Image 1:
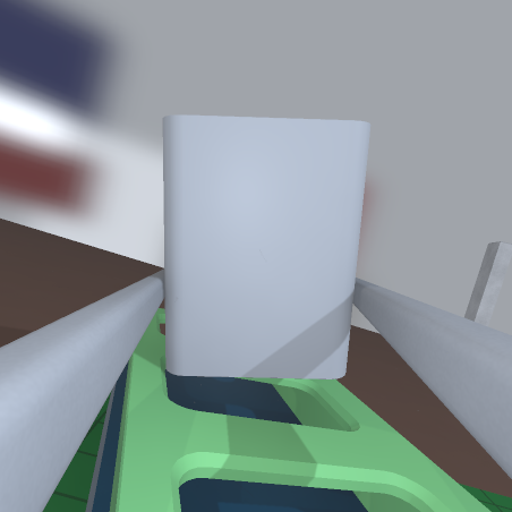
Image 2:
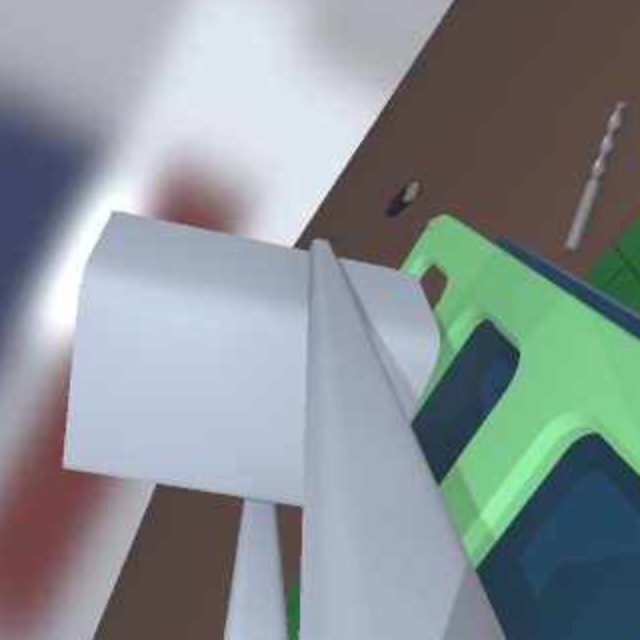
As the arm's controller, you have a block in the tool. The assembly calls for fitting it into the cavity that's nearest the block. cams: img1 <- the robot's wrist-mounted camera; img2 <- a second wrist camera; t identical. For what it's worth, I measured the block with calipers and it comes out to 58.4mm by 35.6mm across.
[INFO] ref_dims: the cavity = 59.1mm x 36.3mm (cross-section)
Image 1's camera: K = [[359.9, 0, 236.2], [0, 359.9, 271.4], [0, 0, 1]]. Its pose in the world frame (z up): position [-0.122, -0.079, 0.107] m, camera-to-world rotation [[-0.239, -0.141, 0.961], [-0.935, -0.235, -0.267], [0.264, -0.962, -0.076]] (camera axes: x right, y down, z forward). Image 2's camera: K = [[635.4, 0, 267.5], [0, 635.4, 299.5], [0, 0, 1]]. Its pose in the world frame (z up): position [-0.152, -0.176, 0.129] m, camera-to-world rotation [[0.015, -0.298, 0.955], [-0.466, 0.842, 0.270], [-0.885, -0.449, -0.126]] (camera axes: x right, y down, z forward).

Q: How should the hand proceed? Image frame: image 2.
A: Swing the block's tail end 15.5 deg up in the image, pivoting on its leading end. Twist it 12.8 deg counterclockwise, as seen from its tail end. Move the block 3.4 mm down in the image and 9.7 mm towards the camera. Then slide it straight in.
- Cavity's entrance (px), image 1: (255, 388)
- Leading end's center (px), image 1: (253, 353)
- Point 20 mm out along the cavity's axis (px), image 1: (272, 331)
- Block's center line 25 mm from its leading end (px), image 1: (256, 285)
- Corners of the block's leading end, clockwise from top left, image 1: (179, 332), (323, 336), (351, 380), (162, 375)
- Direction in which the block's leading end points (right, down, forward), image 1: [-0.03, 0.98, 0.21]
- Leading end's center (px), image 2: (386, 395)
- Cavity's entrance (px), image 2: (424, 429)
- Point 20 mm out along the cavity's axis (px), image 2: (352, 394)
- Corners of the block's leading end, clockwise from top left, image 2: (412, 263), (445, 344), (360, 527), (346, 430)
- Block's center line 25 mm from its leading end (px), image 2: (291, 377)
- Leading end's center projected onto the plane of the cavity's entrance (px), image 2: (415, 409)
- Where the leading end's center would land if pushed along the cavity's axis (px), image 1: (247, 375)
